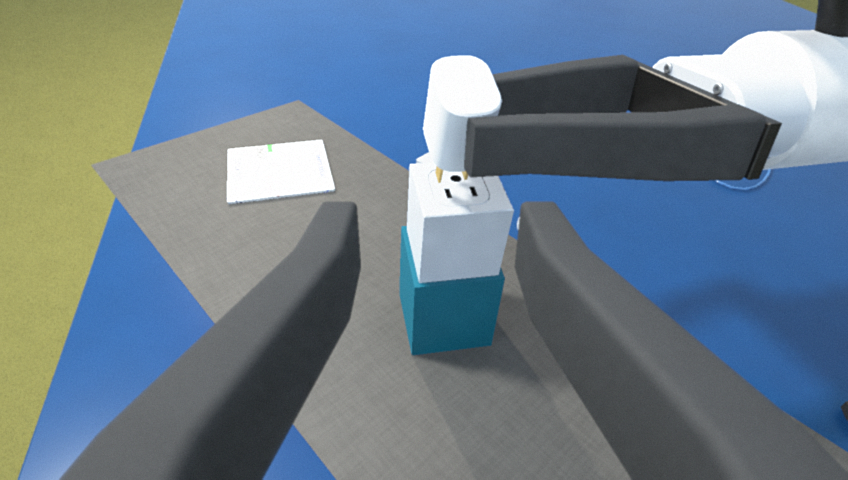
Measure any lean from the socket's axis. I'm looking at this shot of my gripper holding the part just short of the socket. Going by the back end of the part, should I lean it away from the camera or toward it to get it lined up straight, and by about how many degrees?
Away from the camera, 14°
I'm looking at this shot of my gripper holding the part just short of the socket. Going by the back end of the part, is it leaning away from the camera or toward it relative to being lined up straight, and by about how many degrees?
Toward the camera, 14°
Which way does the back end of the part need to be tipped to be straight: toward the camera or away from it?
The back end needs to be tipped away from the camera.
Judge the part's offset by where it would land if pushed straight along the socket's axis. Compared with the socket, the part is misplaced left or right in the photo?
Left
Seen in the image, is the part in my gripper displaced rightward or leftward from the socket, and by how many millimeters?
Leftward, 5.9 mm
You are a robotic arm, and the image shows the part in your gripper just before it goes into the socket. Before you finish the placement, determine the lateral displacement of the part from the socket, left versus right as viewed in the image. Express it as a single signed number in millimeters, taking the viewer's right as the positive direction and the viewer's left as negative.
-5.9 mm
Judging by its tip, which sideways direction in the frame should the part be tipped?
Right
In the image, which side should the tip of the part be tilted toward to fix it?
Right
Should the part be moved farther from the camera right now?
Yes
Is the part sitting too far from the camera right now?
No
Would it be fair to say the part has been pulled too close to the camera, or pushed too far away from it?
pulled
